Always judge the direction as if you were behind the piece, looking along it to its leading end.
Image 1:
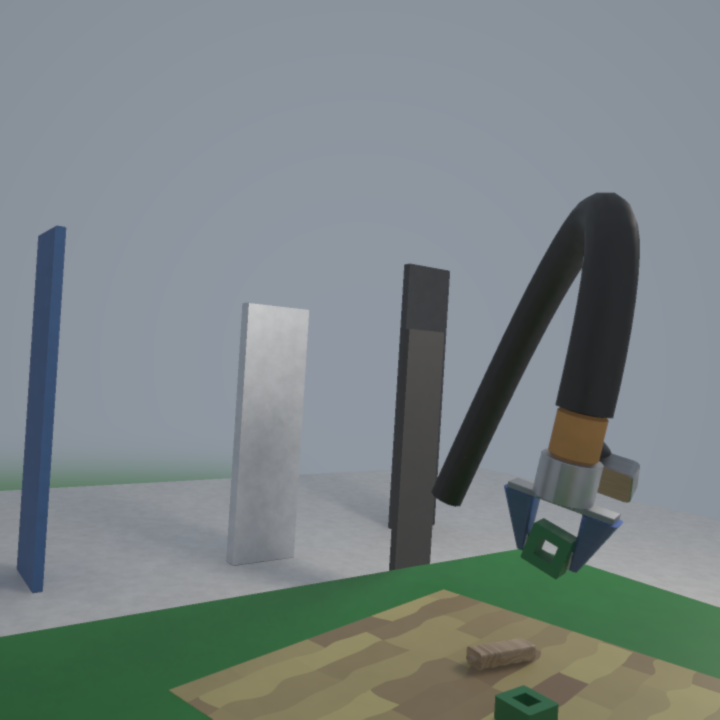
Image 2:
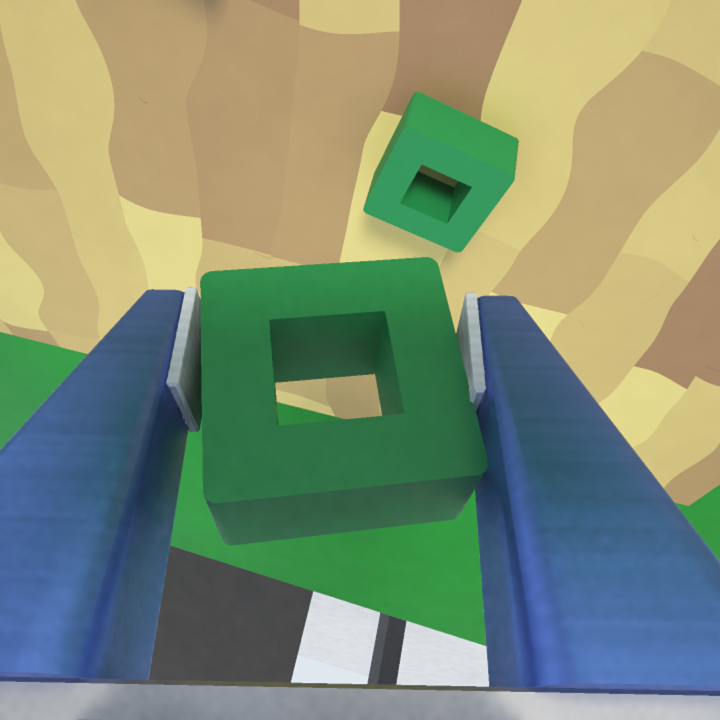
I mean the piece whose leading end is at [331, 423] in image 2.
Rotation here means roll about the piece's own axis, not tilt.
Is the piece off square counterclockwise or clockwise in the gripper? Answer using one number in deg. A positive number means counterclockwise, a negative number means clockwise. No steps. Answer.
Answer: 9
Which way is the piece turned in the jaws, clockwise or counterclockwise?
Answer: Counterclockwise
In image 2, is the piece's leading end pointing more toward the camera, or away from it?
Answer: Away
